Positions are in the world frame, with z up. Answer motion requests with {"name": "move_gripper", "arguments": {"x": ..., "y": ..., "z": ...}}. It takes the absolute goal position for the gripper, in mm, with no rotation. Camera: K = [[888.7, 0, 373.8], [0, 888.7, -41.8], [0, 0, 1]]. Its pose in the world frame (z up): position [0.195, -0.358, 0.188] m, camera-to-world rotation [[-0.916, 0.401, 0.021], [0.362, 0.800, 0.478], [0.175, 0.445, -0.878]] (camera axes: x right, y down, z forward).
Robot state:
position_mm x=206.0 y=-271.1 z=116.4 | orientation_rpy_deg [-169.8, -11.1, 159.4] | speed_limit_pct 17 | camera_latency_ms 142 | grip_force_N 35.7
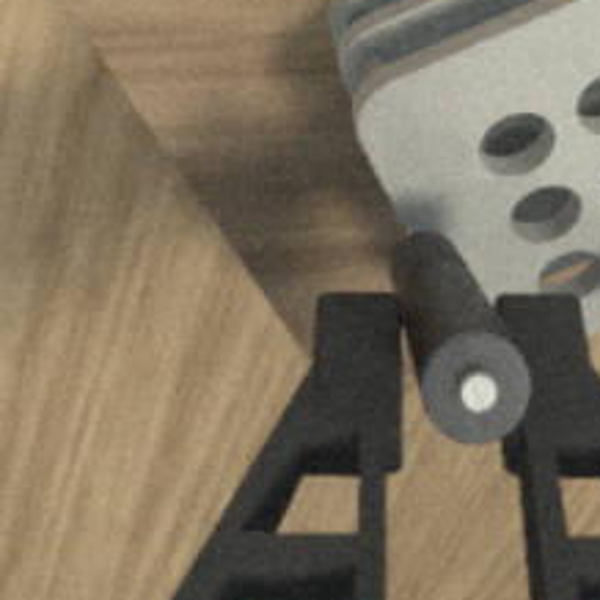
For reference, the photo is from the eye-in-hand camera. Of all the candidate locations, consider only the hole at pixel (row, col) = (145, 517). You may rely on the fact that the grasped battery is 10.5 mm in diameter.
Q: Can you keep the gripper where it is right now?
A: {"name": "move_gripper", "arguments": {"x": 206.0, "y": -271.1, "z": 116.4}}
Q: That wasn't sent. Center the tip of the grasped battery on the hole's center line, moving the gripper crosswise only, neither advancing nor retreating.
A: {"name": "move_gripper", "arguments": {"x": 187.1, "y": -281.8, "z": 116.4}}
